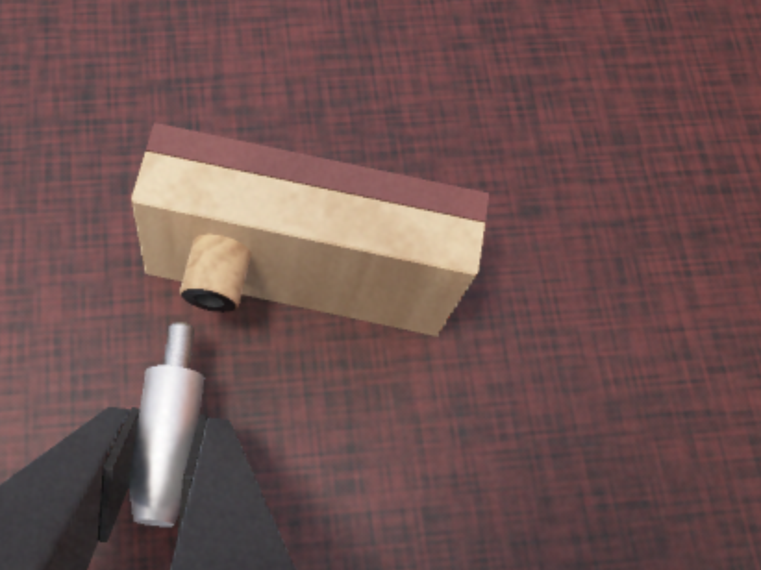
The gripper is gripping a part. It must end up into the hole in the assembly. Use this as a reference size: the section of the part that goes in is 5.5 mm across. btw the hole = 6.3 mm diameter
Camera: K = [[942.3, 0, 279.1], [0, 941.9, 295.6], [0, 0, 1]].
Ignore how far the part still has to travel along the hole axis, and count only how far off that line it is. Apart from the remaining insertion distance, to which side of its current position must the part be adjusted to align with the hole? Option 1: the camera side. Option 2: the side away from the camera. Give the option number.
1
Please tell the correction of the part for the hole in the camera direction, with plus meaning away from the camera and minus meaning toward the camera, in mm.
-8.3 mm
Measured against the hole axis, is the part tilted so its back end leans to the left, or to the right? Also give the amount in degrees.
6.2 degrees right
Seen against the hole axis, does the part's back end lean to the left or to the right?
right
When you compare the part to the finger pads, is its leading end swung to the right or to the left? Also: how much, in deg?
0.0 degrees
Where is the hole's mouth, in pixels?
(208, 300)
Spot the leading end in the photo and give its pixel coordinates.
(182, 325)
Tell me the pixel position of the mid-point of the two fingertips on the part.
(167, 443)
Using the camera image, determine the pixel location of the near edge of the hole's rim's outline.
(210, 295)
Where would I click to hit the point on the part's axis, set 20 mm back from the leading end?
(168, 417)
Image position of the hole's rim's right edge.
(223, 304)
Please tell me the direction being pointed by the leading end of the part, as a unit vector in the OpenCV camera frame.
[0.10, -0.92, 0.37]
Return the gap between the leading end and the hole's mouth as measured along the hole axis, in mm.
3.8
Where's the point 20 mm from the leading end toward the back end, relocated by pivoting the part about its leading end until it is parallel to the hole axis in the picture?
(158, 415)
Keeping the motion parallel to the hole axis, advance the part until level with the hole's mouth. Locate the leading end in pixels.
(186, 309)
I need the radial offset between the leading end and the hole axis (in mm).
9.2
